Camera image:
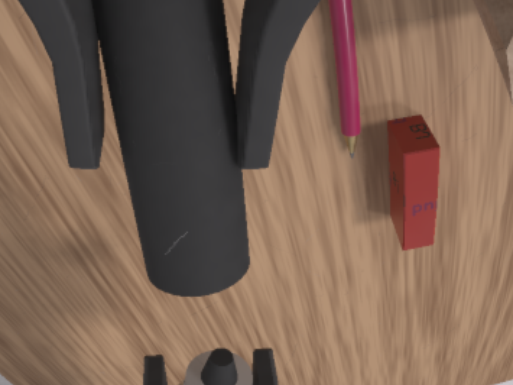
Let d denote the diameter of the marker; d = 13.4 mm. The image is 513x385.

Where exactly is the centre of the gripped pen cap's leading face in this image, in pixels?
(198, 265)

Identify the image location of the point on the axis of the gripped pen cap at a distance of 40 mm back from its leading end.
(160, 16)

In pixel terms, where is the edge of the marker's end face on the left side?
(209, 355)

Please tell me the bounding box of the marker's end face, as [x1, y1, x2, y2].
[210, 347, 233, 366]

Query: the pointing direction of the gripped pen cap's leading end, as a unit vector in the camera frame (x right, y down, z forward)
[0.15, 0.84, 0.53]

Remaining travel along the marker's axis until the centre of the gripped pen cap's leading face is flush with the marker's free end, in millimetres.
13.1 mm

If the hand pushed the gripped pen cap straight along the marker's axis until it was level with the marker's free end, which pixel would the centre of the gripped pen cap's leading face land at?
(195, 319)

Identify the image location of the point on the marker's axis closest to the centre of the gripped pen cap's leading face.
(228, 303)

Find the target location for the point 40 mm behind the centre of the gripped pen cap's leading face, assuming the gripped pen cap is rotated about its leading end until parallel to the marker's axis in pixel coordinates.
(208, 21)

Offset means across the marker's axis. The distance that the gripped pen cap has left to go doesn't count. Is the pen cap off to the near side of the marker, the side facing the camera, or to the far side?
far

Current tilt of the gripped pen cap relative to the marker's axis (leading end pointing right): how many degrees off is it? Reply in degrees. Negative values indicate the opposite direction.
+9

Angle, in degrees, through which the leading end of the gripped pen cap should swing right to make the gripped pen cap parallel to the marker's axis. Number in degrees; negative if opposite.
-9

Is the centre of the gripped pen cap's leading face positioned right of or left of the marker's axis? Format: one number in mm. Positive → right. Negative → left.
-5.2

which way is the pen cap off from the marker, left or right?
left

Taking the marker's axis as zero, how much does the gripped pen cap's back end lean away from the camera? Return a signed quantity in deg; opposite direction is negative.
+6
